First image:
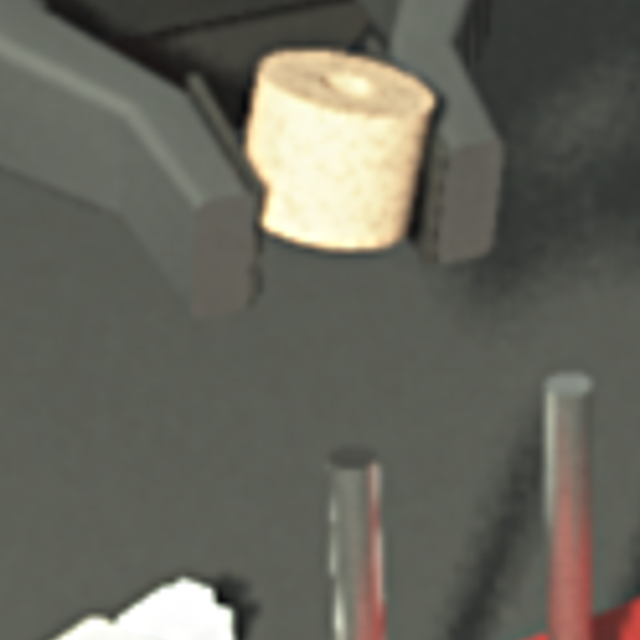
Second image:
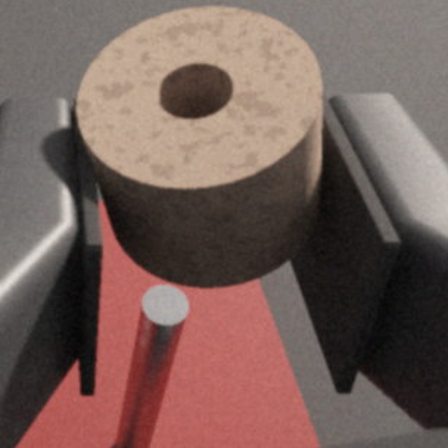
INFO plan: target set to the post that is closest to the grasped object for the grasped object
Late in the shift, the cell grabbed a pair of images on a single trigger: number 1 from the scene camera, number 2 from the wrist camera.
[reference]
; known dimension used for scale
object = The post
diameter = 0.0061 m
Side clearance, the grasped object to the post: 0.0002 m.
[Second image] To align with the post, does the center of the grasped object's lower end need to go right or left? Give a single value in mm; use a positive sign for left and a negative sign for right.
2.1

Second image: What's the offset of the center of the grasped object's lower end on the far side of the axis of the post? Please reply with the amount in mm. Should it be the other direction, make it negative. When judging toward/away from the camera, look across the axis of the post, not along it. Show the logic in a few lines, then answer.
The second image: leading end at (211, 200), post at (165, 304)
The first image: leading end at (322, 213), post at (353, 457)
Let g be the gap along the axis, d the offset away from the second image's camera, and s the offset to the right in the second image
s ≈ 2.1 mm
In the second image it looks 11.2 mm out along the axis: 0.51 g + 0.86 d - 0.01 s = 11.2
In the first image it looks 28.9 mm out along the axis: 0.87 g - 0.49 d - 0.03 s = 28.9
Solving: g = 30.5 mm, d = -5.0 mm
Final answer: -5.0

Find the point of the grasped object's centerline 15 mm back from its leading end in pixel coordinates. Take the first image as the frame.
(345, 94)

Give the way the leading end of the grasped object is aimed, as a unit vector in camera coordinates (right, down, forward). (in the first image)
[-0.20, 0.84, 0.51]

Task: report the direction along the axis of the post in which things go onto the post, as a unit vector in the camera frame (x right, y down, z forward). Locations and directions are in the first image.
[0.02, 0.80, 0.59]

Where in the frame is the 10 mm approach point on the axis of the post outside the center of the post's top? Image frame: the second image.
(175, 263)

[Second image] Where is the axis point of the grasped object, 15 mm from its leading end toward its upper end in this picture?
(196, 100)

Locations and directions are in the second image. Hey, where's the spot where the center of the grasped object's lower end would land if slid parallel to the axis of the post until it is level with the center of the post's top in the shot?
(173, 341)

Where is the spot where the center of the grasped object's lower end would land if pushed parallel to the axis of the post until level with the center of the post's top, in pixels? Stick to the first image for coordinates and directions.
(332, 438)
